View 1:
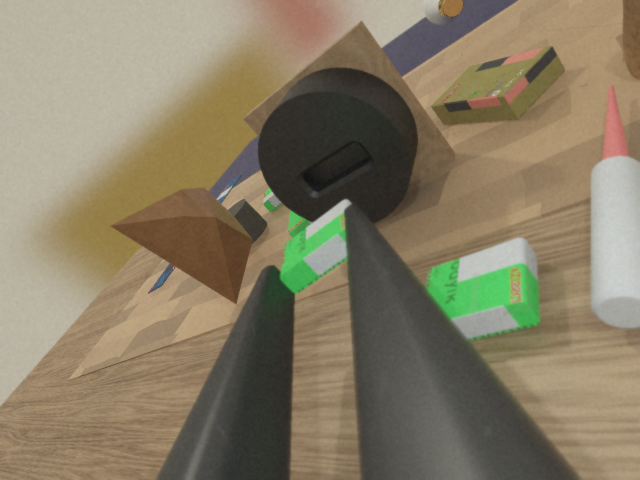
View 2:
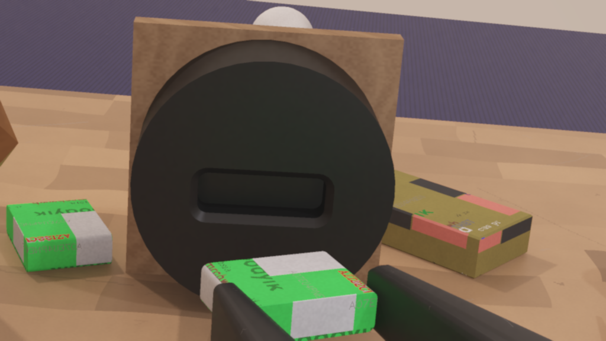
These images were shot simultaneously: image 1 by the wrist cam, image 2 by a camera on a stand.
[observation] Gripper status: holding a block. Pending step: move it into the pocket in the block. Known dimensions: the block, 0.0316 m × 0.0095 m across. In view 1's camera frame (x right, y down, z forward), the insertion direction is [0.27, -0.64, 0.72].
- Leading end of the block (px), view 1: (321, 230)
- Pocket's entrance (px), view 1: (334, 171)
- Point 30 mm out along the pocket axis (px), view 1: (315, 211)
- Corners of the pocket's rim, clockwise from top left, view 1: (299, 178), (355, 143), (371, 163), (314, 195)
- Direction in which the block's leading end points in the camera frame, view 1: [0.00, -0.45, 0.89]
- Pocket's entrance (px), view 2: (262, 198)
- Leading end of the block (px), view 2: (265, 276)
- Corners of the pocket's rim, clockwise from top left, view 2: (198, 174), (327, 181), (323, 221), (196, 214)
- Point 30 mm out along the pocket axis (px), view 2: (265, 243)
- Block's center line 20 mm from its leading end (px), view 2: (302, 312)
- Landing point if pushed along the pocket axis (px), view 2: (261, 219)
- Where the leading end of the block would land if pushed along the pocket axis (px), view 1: (342, 180)
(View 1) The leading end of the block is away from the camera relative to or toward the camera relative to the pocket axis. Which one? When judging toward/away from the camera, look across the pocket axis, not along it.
Away
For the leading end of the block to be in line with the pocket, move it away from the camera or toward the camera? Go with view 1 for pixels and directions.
Toward
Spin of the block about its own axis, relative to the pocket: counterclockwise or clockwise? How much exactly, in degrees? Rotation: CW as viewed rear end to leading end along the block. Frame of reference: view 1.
0°
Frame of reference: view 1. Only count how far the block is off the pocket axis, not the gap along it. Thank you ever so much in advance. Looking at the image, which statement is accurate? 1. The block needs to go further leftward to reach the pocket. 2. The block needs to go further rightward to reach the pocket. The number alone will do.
1
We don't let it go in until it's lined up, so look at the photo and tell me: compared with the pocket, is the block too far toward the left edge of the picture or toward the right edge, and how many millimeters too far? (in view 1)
Toward the right edge, 5.2 mm
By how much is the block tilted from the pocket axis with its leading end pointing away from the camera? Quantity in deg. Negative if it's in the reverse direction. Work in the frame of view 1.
19
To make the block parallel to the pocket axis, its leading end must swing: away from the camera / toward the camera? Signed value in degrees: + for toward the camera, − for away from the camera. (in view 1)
19
